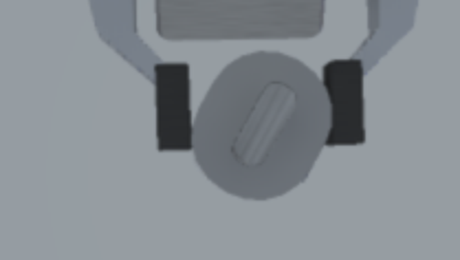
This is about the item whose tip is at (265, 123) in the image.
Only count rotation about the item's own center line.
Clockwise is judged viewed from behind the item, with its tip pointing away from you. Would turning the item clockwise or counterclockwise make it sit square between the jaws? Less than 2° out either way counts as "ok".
clockwise
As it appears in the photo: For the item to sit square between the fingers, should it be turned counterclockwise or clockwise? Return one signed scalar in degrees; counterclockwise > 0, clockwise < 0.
31
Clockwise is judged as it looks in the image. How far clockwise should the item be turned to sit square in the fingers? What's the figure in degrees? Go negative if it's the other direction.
-31
